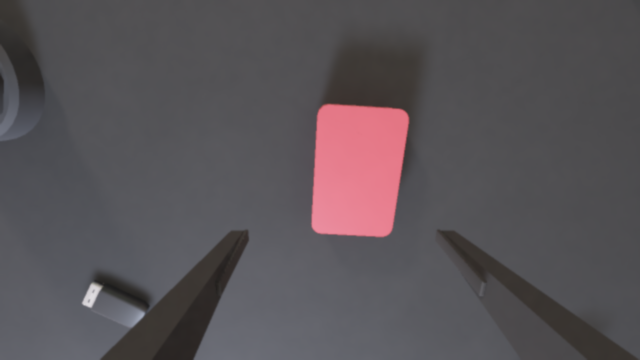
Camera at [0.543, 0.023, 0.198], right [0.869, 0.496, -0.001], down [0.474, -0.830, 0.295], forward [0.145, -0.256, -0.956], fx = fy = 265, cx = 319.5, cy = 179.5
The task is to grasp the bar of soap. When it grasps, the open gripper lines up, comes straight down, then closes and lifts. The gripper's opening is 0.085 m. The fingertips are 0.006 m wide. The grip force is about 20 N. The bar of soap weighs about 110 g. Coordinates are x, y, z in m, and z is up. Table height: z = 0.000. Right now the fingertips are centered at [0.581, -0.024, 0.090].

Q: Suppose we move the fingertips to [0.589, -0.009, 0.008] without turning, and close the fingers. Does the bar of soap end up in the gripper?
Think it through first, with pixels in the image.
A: Open fingertips: [294, 169] and [409, 169]
Their height above the table: 0.008 m
Way in: clear.
The fingers overlap it by 0.018 m from their tips.
Width at the pads: 0.057 m
Once gripped, the pads press on it head-on.
Weight: about 110 g
Center of mass: [354, 170], 0.000 m horizontally from the middle of where it's gripped
The pads can hold that.
Answer: Yes.
